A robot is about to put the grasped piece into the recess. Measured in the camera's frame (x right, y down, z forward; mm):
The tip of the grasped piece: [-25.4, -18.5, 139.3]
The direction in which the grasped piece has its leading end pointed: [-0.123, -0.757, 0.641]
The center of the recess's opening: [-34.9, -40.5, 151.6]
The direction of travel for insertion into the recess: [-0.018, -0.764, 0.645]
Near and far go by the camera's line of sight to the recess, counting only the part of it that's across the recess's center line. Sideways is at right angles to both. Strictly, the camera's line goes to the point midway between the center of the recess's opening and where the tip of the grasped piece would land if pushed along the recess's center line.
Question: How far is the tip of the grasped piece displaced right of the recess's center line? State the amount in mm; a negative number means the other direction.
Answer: 10.0
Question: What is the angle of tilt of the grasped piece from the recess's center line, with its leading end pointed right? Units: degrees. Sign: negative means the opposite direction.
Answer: -6
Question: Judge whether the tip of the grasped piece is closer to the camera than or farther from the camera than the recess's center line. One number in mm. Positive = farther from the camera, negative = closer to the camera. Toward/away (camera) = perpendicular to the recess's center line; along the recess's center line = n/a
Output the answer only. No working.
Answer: 2.0
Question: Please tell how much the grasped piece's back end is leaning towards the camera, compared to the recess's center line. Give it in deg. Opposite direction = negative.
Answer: 2
